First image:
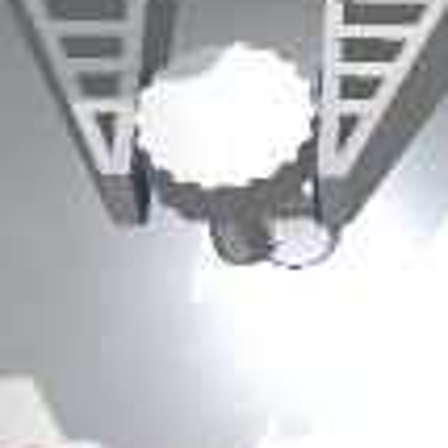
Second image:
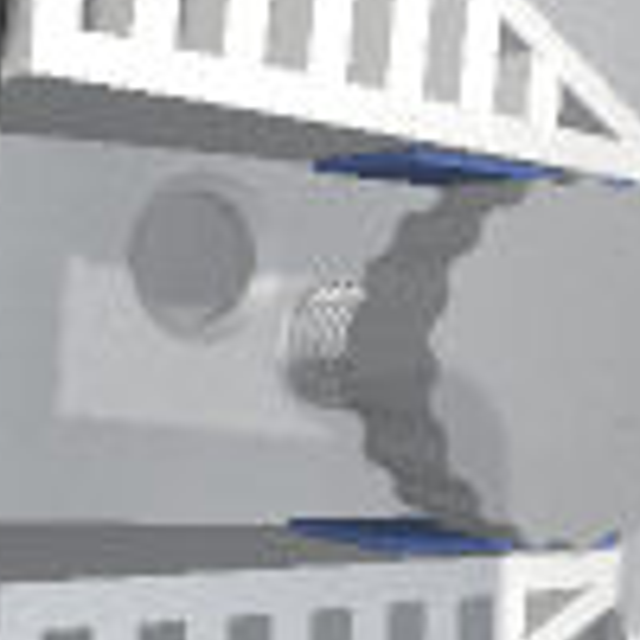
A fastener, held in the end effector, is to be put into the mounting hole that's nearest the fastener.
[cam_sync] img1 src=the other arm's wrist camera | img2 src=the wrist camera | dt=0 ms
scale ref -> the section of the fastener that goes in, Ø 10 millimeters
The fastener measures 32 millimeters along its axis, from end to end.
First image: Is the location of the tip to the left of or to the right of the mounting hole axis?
Left

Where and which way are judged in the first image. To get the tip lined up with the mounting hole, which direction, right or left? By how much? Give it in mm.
7.5 mm right

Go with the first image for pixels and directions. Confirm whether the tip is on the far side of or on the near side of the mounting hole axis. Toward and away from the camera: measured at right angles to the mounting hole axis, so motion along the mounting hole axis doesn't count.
Near side

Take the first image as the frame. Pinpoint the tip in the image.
(245, 240)

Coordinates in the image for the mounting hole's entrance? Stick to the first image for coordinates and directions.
(296, 230)

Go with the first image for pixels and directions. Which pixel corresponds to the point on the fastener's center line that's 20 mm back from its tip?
(232, 163)

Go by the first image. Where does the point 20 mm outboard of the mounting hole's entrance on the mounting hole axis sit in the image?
(287, 155)

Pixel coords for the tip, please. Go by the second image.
(329, 345)

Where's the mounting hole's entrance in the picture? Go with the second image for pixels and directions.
(207, 257)

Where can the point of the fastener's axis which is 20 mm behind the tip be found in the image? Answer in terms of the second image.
(478, 355)

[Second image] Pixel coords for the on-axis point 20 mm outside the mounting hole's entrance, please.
(333, 253)

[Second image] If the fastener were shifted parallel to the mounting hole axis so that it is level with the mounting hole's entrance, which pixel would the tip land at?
(278, 341)

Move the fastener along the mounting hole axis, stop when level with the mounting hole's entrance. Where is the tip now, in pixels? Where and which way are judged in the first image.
(250, 269)
